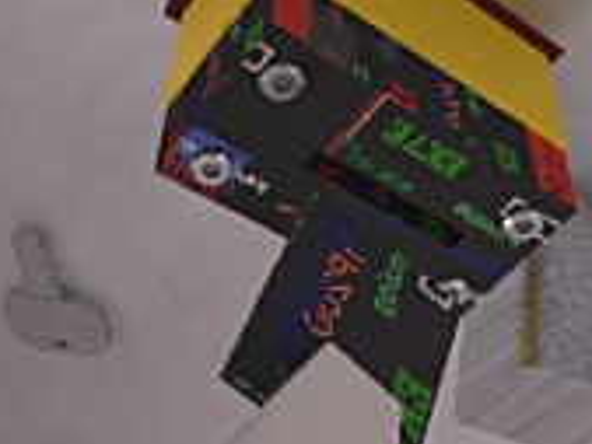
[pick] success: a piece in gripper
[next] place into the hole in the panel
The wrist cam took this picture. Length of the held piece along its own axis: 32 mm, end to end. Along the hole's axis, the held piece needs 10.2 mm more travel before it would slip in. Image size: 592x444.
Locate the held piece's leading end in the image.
(388, 253)
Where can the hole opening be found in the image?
(386, 201)
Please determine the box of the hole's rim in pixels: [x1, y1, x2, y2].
[300, 148, 467, 249]
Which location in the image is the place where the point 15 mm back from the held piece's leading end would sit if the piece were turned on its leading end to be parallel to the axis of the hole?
(395, 341)
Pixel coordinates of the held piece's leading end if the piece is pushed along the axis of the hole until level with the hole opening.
(385, 199)
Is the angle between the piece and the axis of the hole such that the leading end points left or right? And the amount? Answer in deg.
Right, 17°
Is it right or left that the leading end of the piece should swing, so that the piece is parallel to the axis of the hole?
Left
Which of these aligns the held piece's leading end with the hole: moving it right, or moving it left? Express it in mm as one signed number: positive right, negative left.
0.2
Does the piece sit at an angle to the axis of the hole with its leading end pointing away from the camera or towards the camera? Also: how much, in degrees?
Away, 5°
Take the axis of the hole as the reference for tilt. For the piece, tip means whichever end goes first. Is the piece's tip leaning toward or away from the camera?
It's leaning away from the camera.
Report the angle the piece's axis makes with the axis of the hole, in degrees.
18°
